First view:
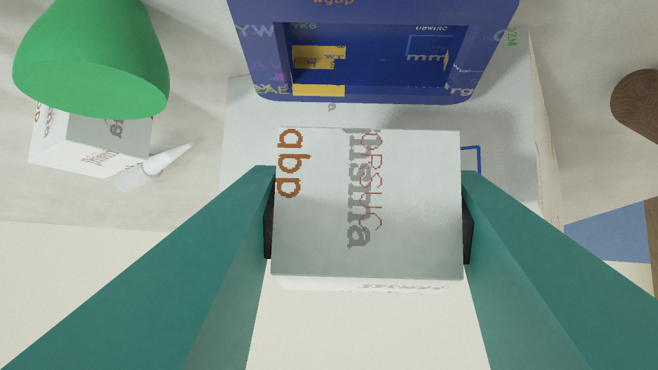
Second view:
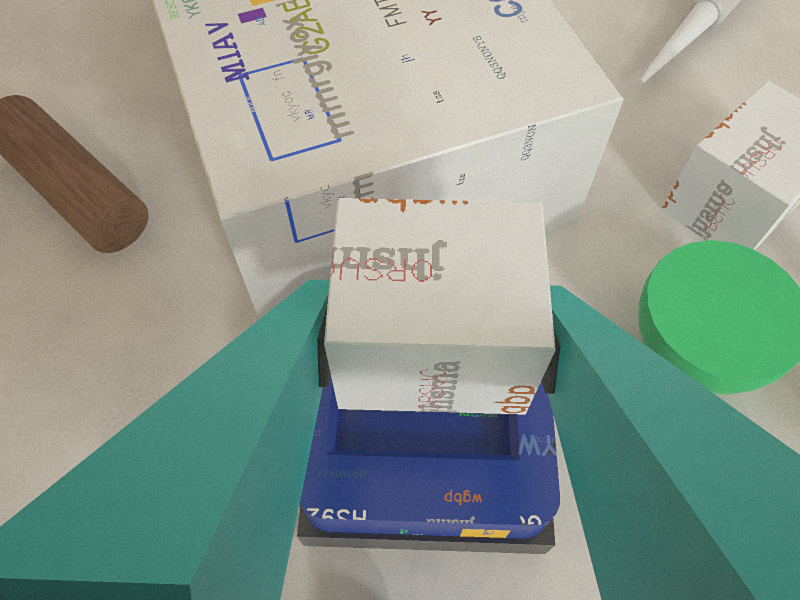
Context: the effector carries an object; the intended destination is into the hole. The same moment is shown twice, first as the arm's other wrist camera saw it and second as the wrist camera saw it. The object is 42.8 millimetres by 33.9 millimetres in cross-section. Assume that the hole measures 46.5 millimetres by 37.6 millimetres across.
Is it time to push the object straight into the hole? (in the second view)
Not yet. Move the object 1.3 mm to the left. Then slide it straight in.
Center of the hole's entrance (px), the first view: [371, 63]
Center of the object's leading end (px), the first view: [365, 150]
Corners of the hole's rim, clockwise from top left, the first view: [281, 26], [470, 30], [444, 93], [292, 89]
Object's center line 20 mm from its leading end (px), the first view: [364, 224]
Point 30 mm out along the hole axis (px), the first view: [370, 167]
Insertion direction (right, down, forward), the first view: [0.03, -0.96, 0.26]
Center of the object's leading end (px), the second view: [432, 345]
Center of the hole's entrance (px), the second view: [423, 383]
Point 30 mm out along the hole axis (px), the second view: [427, 334]
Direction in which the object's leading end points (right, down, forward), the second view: [0.01, 0.49, 0.87]
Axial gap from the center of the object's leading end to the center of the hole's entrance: 25.7 mm
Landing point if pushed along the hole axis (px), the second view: [428, 385]
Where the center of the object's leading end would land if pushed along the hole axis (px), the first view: [367, 62]

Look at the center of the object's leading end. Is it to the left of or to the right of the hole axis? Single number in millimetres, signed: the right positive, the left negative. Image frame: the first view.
-1.3

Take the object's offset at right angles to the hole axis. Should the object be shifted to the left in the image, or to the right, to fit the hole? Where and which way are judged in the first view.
It should be shifted to the right.
